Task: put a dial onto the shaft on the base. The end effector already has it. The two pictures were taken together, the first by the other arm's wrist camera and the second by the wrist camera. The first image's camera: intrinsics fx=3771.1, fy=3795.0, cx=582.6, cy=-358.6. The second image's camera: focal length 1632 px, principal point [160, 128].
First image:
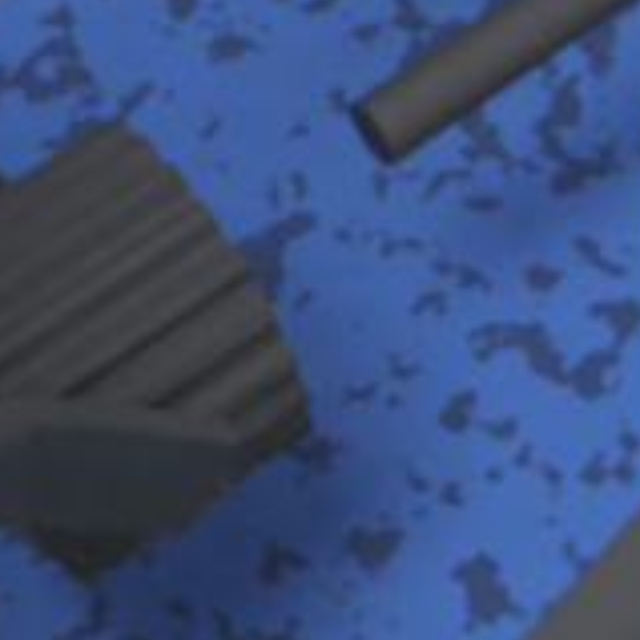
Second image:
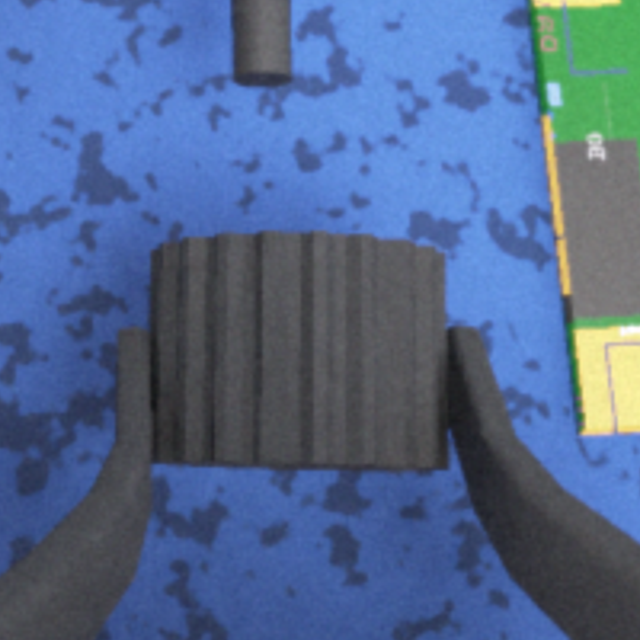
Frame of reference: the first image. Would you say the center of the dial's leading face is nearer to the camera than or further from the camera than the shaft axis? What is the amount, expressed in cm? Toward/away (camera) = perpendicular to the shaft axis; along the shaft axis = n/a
Nearer, 0.2 cm
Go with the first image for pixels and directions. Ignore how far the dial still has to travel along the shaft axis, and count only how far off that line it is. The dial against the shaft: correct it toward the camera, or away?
away
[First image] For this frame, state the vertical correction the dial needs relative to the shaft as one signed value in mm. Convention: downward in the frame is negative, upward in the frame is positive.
+2 mm
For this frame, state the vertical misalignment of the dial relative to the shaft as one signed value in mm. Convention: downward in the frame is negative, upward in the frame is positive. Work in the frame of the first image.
-2 mm
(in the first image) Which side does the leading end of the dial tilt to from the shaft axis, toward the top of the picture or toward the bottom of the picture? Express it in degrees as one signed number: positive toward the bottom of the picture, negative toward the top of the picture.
0
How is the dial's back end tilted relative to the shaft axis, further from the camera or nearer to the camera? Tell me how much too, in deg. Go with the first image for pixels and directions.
Further, 2°
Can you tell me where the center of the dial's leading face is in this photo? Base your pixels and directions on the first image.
[207, 276]
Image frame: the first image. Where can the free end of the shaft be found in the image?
[371, 134]
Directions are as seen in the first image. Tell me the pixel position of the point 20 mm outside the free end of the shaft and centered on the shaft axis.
[158, 278]
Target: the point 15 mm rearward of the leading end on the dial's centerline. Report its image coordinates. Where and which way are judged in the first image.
[37, 389]
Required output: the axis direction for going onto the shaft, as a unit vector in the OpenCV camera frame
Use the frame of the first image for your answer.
[0.77, -0.48, 0.41]
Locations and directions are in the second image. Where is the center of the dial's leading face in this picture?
[297, 254]
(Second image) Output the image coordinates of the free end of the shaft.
[262, 80]
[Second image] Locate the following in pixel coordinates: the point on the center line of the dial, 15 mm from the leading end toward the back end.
[296, 415]
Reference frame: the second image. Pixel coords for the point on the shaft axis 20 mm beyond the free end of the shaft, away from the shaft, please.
[267, 283]
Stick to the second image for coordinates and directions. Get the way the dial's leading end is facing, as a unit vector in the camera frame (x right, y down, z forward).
[0.02, -0.97, 0.23]
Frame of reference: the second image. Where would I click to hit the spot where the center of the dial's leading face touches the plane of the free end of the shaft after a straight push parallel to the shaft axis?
[292, 78]
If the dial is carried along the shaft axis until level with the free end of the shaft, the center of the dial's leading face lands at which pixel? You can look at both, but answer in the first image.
[392, 150]
